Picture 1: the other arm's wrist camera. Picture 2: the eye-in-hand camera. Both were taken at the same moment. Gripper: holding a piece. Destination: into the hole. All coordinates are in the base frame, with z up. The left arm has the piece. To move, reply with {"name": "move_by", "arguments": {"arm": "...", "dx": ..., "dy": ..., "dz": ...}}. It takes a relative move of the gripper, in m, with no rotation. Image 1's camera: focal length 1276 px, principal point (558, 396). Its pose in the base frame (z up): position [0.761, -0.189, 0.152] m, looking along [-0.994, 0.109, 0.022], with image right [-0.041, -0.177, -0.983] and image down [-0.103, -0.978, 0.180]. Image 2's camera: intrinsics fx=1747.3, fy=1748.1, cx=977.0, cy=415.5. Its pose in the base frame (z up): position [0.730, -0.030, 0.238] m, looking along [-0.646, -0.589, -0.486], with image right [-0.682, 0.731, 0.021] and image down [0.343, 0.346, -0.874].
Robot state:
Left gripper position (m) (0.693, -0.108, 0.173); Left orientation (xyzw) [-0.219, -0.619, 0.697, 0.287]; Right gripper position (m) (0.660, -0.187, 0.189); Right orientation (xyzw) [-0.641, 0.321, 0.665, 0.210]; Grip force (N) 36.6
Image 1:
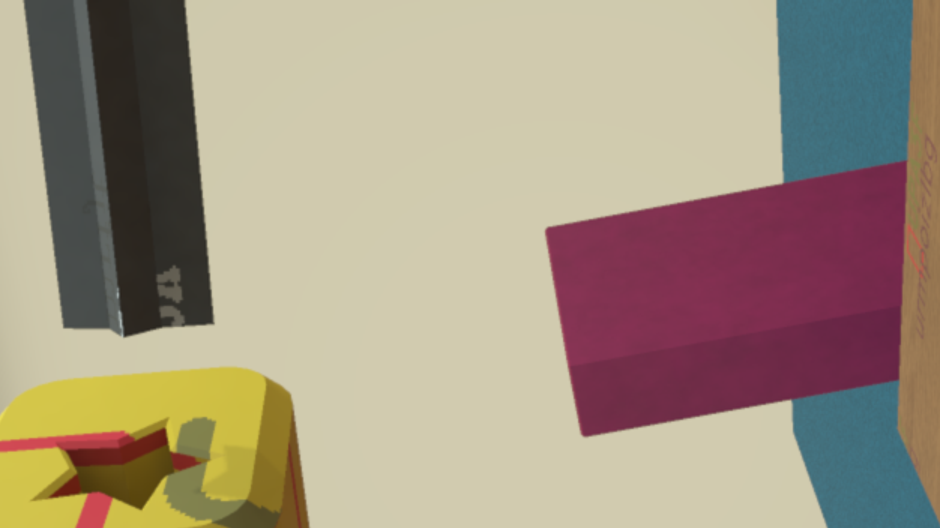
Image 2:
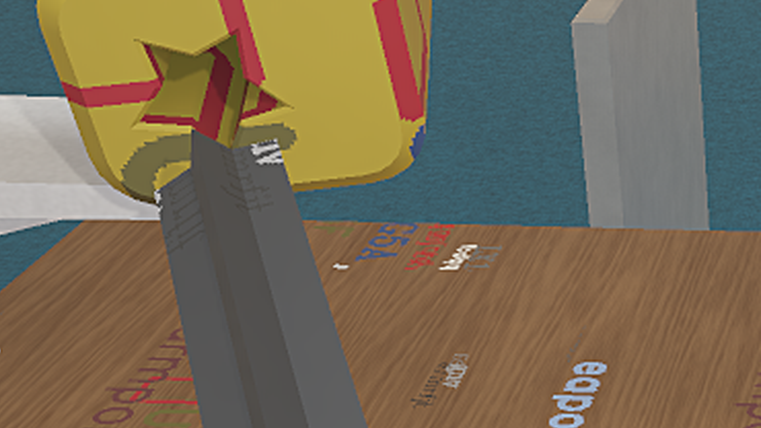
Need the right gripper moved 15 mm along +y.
{"name": "move_by", "arguments": {"arm": "right", "dx": 0.000, "dy": 0.015, "dz": 0.000}}
